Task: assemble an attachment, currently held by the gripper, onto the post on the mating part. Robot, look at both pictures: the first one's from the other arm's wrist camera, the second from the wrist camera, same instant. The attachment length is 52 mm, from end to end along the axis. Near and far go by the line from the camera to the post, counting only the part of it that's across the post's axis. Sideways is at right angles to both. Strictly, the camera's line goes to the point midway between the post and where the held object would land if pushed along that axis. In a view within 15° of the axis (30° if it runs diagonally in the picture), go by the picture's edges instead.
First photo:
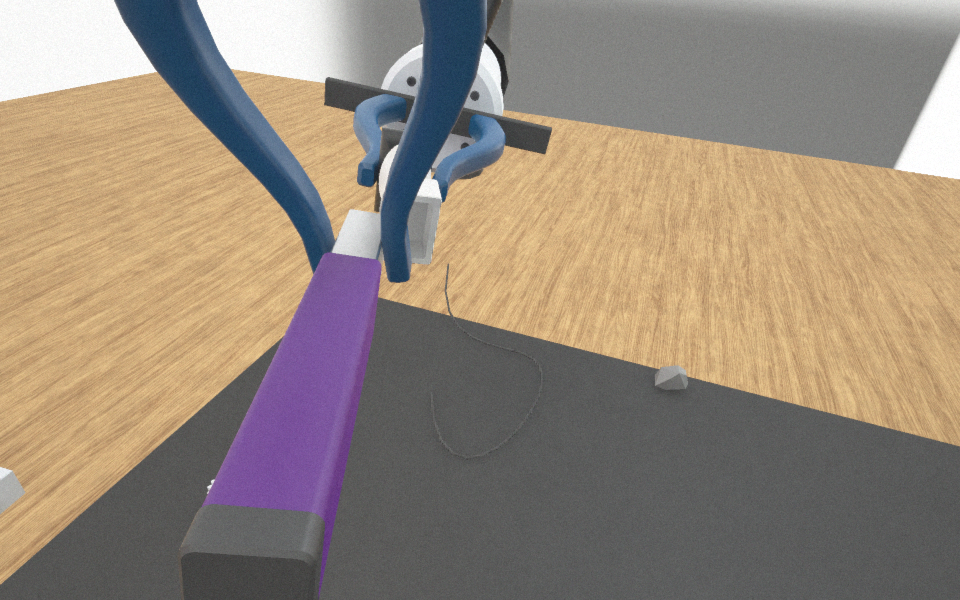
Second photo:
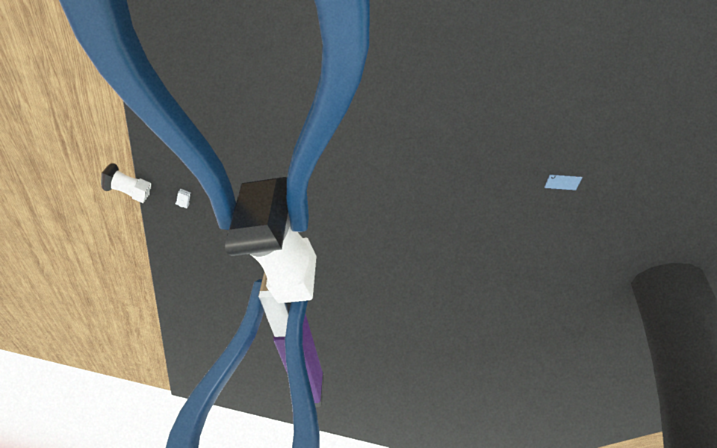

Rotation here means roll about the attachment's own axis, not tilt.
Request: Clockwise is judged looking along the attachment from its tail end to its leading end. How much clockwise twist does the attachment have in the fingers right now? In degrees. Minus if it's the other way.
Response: 0
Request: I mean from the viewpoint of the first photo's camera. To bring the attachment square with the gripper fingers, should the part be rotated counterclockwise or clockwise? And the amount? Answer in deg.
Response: 0°
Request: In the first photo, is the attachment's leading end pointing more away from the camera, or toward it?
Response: toward
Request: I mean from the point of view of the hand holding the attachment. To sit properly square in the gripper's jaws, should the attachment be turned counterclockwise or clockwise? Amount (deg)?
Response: 0°
